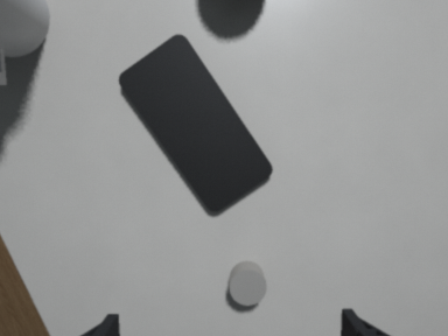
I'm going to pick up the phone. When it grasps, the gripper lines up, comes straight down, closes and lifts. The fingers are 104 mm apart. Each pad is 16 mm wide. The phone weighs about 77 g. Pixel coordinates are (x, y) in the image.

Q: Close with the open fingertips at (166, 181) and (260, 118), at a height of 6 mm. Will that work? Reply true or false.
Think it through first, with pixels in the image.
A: Way in: clear.
The fingers overlap it by 3 mm from their tips.
Width at the pads: 71 mm
Once gripped, the pads press on it head-on.
Weight: about 77 g
Center of mass: (197, 126), 26 mm horizontally from the middle of where it's gripped
The pads can hold that.
Answer: true
